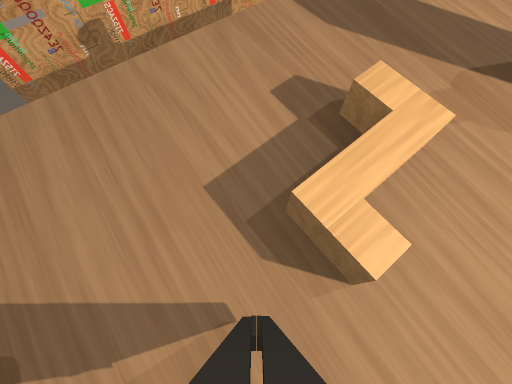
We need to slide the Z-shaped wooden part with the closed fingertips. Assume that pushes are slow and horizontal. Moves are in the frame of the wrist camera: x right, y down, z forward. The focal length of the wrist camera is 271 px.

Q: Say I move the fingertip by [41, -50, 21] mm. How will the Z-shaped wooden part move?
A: It slides along with almost no turn.

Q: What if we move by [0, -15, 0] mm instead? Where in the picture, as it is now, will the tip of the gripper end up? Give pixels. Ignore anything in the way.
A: [256, 293]

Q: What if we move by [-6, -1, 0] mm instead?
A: [244, 321]

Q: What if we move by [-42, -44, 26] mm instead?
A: [184, 226]
